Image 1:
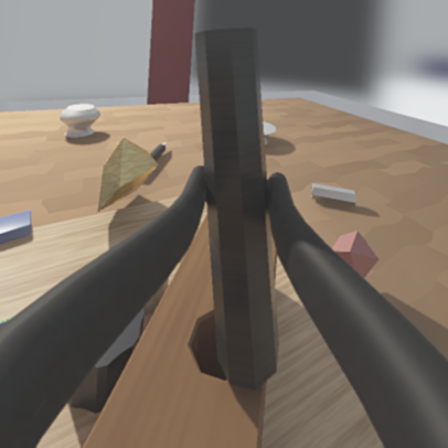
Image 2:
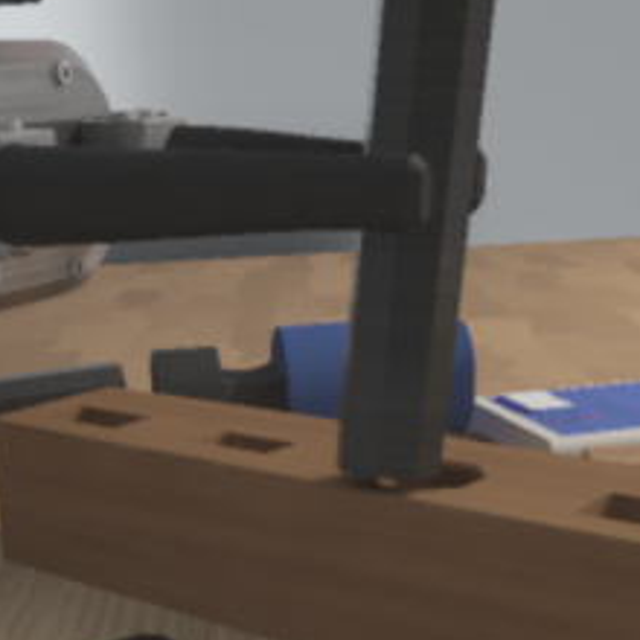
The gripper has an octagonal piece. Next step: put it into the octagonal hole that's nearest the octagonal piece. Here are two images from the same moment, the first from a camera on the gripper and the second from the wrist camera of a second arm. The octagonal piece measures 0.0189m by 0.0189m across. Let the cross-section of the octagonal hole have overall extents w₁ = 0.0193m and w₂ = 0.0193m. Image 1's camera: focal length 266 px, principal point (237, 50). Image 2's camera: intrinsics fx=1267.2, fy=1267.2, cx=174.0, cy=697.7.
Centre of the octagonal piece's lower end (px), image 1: (248, 351)
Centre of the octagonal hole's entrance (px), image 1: (221, 340)
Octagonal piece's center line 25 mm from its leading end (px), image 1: (243, 274)
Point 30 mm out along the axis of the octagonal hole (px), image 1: (227, 255)
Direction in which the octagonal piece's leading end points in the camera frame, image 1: [0.07, 1.00, -0.01]
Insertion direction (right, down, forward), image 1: [-0.07, 1.00, 0.03]
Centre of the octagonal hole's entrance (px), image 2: (428, 474)
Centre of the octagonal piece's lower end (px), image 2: (386, 470)
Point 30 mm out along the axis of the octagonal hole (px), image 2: (432, 316)
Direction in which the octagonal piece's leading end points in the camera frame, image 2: [-0.05, 0.94, 0.34]
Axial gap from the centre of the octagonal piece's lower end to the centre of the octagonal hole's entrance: 2.6 mm
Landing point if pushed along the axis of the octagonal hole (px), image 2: (386, 483)
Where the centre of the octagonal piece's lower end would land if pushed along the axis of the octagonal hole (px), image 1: (248, 358)
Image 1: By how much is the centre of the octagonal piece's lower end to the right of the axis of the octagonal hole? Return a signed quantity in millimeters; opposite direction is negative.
9.3
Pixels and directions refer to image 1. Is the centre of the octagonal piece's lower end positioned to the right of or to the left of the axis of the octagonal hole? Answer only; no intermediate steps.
Right
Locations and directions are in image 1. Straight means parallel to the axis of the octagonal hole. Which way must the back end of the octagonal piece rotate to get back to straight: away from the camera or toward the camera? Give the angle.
Toward the camera, 2°
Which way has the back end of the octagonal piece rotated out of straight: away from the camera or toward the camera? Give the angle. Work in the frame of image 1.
Away from the camera, 2°
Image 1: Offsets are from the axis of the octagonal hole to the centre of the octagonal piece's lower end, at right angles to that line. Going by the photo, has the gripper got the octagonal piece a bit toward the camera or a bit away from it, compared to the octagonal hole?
A bit toward the camera, 4.3 mm.
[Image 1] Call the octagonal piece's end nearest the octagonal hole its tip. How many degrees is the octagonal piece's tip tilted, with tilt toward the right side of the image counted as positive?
8°
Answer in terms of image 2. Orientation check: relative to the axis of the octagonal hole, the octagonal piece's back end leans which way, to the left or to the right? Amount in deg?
5° right
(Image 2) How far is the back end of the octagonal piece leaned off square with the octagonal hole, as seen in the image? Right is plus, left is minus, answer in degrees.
5°
